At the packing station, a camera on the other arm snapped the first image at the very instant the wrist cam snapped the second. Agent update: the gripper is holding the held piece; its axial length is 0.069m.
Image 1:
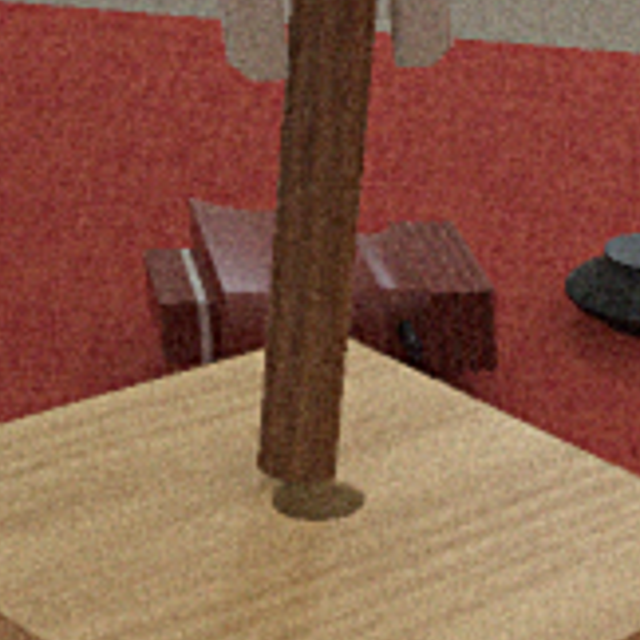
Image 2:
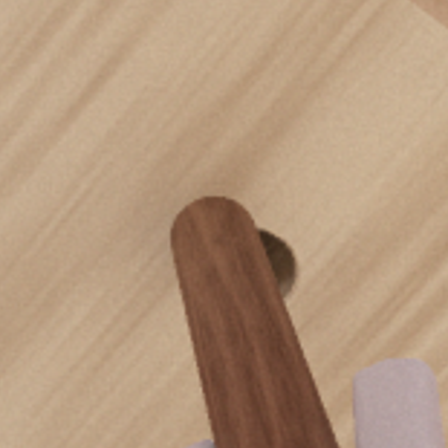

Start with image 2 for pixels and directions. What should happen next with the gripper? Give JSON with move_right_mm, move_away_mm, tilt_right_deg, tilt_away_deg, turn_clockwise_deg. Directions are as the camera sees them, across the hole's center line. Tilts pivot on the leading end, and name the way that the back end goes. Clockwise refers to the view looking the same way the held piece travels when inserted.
{"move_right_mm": 3.8, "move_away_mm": 5.3, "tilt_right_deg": -6, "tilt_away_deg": 10, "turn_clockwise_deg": 0}
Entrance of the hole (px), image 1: (317, 499)
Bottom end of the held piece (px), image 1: (296, 470)
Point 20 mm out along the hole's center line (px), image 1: (307, 354)
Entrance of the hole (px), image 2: (247, 273)
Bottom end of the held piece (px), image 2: (213, 237)
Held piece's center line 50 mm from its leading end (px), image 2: (269, 425)
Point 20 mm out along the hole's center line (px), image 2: (250, 368)
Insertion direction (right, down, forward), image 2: [-0.02, -0.41, 0.91]
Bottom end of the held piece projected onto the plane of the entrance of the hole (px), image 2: (213, 233)
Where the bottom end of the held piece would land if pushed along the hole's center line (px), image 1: (297, 478)

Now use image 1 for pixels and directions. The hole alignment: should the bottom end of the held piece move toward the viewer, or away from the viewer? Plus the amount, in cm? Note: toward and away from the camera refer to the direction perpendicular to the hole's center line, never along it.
Toward, 0.61 cm

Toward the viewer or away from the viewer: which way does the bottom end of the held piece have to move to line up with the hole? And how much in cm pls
Toward, 0.61 cm

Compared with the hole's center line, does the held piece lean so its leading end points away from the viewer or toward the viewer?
Toward
